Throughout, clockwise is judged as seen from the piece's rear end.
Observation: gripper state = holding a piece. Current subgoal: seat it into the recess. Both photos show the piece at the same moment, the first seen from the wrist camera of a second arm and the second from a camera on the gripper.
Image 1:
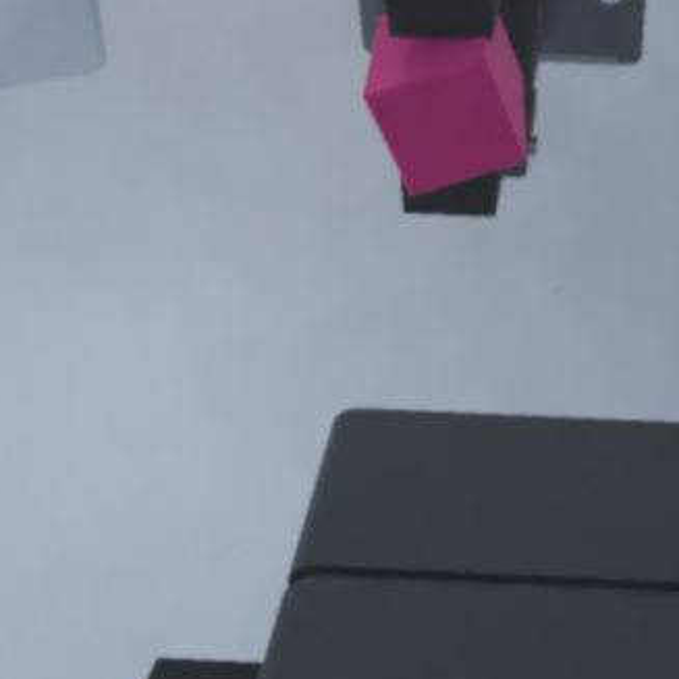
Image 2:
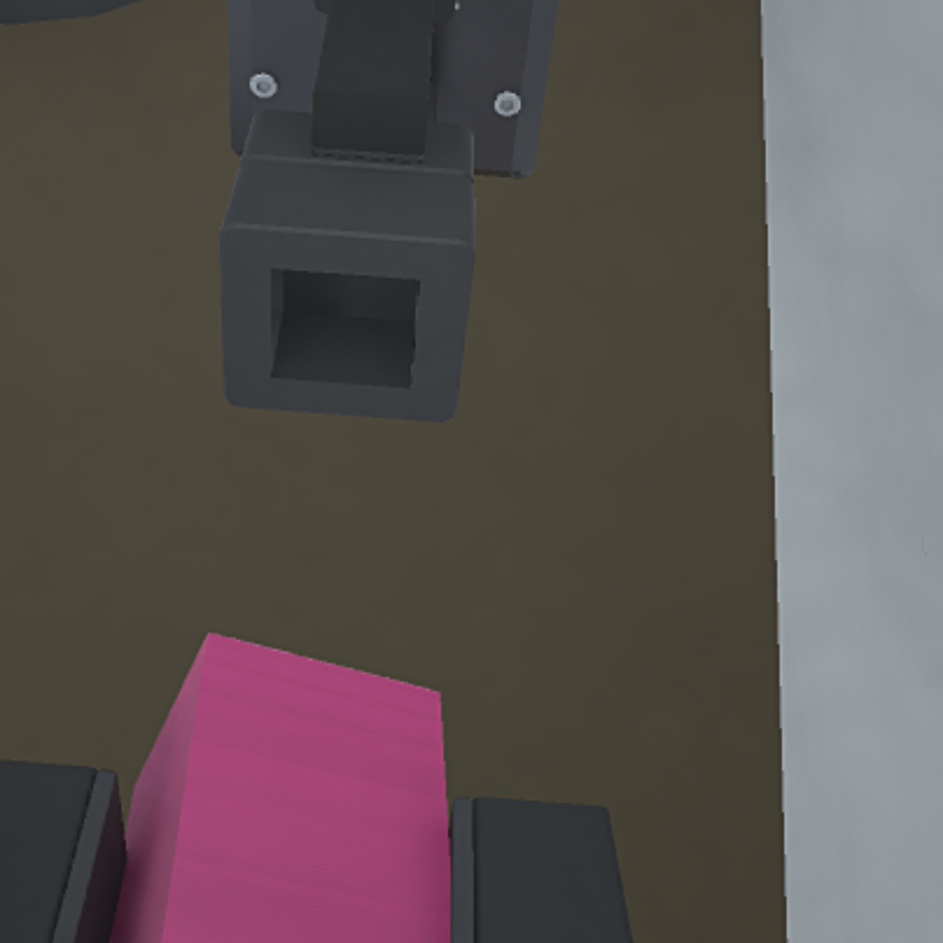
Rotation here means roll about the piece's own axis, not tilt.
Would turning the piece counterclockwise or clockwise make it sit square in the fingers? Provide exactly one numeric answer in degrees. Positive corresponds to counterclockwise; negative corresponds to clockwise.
19
